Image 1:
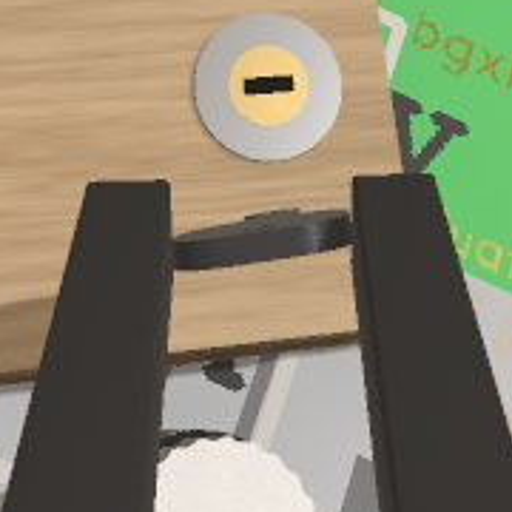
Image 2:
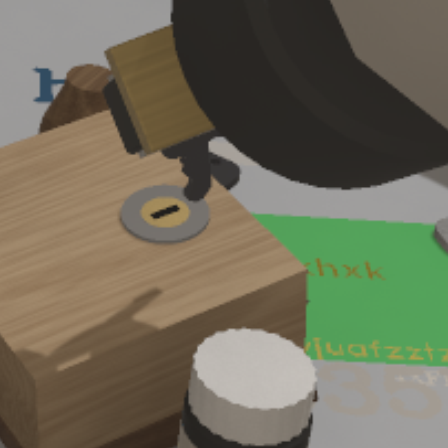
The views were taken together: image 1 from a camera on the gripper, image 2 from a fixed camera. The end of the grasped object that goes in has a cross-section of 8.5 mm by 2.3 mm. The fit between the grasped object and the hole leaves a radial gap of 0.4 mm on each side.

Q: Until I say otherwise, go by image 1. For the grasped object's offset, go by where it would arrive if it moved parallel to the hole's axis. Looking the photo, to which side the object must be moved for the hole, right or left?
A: Right
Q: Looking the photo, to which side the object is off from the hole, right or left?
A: Left
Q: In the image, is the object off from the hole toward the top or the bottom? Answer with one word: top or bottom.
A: bottom
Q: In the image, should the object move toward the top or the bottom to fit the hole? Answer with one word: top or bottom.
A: top
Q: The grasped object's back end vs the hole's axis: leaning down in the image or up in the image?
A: down
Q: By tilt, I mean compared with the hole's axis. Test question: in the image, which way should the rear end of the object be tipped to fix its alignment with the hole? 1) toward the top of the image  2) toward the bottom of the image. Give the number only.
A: 1
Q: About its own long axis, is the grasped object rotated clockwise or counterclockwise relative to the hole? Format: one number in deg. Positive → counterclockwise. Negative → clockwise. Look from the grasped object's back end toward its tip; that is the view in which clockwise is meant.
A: 2
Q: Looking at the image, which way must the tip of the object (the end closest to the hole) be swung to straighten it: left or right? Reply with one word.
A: left
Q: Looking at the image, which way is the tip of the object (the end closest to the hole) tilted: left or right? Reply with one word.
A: right
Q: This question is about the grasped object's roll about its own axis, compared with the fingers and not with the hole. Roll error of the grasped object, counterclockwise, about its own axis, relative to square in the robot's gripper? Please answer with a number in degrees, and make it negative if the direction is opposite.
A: 7
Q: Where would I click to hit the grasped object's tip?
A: (273, 218)
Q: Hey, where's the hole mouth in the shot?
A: (268, 85)
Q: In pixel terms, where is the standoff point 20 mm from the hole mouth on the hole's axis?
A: (282, 56)
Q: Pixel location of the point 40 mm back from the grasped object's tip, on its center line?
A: (261, 243)
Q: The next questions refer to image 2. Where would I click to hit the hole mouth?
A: (165, 212)
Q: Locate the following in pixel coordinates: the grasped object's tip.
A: (197, 197)
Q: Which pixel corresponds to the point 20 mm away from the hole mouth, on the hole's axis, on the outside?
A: (164, 158)
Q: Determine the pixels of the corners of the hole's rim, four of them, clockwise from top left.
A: (149, 214), (175, 204), (180, 209), (154, 219)
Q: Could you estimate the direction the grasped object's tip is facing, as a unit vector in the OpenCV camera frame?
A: [0.10, 0.75, 0.66]
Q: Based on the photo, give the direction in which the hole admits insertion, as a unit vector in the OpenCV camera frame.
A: [0.03, 0.89, 0.46]
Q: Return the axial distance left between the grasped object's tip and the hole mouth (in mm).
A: 25 mm
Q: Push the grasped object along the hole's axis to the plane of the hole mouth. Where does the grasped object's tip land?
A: (197, 266)
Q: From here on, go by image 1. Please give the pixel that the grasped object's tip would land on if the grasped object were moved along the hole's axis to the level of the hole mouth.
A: (256, 238)
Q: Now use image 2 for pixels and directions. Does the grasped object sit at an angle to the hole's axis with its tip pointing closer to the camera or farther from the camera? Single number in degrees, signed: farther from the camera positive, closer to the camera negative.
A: 14
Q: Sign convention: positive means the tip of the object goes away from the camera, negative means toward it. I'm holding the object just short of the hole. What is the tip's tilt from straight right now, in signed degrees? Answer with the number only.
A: 14
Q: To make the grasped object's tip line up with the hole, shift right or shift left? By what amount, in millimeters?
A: left, 9 mm
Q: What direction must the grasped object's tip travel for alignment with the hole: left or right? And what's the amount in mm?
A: left, 9 mm
